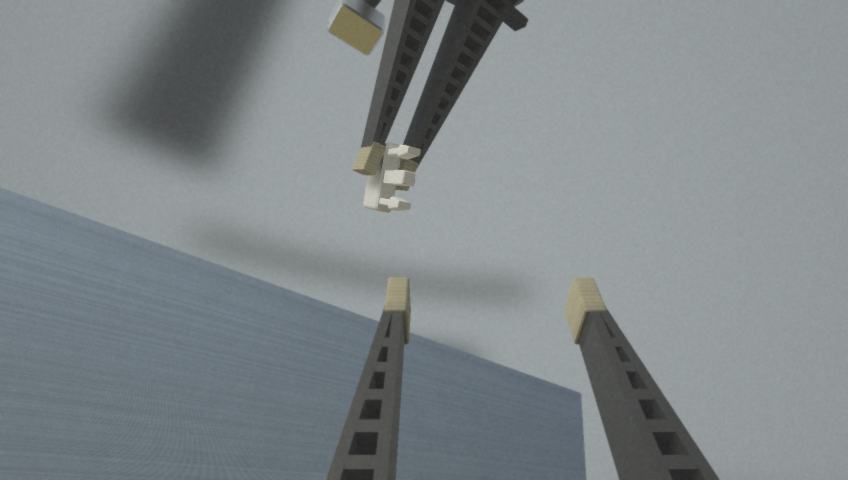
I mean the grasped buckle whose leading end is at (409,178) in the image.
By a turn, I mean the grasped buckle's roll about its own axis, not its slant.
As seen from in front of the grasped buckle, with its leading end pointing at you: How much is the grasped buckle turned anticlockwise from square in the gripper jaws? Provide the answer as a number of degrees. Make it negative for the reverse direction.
12.2
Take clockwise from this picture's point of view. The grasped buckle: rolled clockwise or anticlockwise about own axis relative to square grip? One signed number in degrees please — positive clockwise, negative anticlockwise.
-12.2
